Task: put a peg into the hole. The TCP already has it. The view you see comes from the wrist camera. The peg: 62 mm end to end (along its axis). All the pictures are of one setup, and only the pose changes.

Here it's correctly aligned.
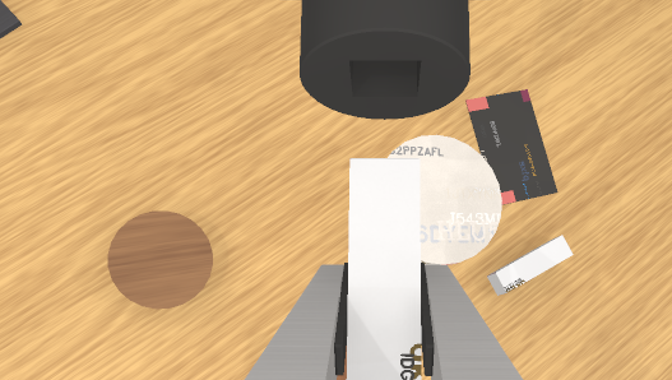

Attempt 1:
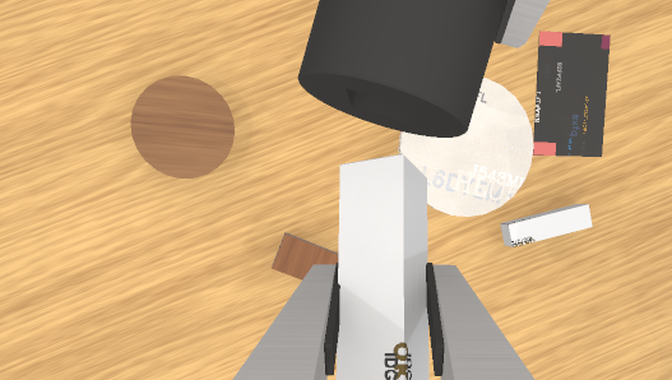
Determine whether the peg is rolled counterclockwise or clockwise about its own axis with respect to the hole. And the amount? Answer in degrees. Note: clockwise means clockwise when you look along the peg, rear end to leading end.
23° counterclockwise
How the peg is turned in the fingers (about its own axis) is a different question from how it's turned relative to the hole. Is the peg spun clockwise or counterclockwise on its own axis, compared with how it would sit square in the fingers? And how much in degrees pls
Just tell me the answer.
23° counterclockwise
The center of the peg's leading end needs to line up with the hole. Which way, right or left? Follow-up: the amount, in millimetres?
4.9 mm left
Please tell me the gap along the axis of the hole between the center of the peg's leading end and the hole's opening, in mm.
15.0

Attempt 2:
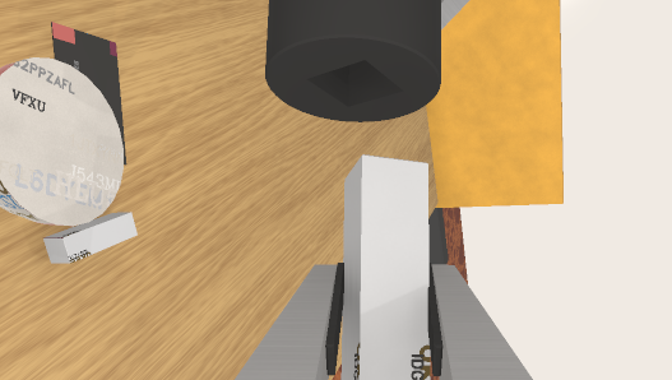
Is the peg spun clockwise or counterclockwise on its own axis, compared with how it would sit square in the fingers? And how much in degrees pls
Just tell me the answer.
18° clockwise
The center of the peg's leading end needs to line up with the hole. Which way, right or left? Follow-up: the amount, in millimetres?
7.9 mm left
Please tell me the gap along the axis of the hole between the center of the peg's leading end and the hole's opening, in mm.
21.7

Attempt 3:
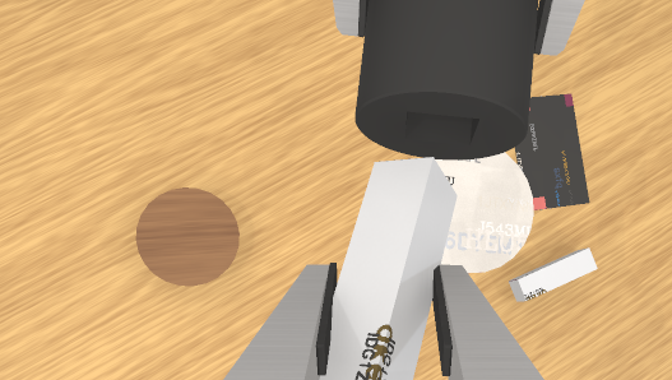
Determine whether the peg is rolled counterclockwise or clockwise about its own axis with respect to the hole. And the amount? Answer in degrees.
30° counterclockwise
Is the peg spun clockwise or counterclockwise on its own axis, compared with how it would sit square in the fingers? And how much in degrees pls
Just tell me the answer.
27° counterclockwise
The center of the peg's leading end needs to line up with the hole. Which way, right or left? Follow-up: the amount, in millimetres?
4.8 mm right
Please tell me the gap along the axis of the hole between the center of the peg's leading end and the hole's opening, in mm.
12.5

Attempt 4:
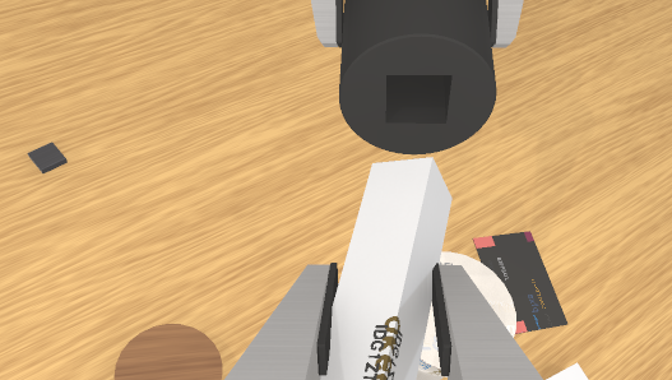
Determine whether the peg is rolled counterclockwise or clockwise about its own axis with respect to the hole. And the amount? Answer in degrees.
22° counterclockwise
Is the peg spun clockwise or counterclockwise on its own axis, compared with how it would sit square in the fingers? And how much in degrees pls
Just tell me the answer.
23° counterclockwise
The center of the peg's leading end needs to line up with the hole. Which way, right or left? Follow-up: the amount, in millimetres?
1.7 mm right
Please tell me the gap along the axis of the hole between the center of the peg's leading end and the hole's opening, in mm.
26.5

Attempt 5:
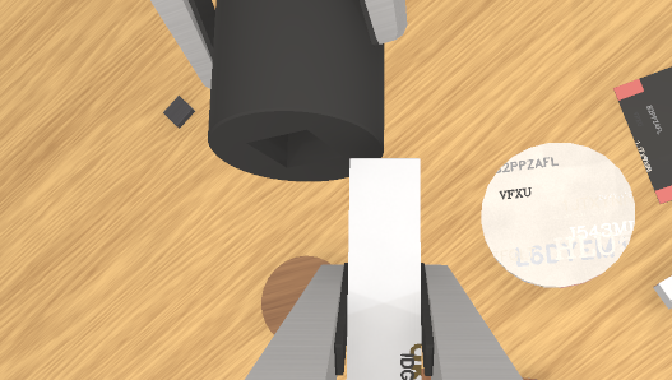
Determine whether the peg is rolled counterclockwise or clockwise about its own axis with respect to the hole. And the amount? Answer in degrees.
25° clockwise
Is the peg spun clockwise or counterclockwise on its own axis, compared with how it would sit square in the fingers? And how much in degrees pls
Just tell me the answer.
0°
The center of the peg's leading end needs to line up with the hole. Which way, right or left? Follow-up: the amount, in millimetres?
22.7 mm left
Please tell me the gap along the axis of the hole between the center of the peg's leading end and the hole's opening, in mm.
5.5

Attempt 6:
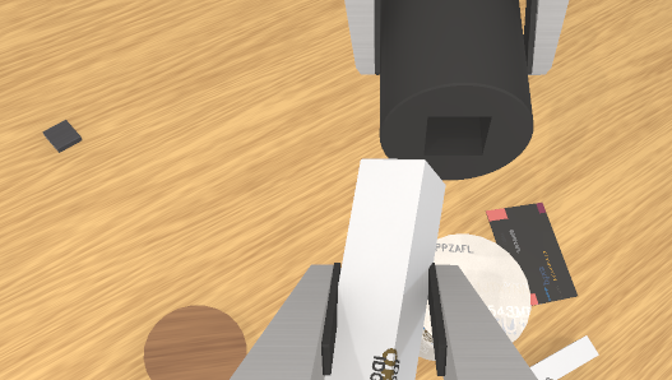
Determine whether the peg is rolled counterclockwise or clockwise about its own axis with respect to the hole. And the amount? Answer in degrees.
21° counterclockwise
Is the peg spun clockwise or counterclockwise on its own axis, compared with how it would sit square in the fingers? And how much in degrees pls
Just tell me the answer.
22° counterclockwise
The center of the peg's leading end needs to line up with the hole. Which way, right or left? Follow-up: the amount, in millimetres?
14.3 mm right
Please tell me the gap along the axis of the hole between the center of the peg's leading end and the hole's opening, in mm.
23.3
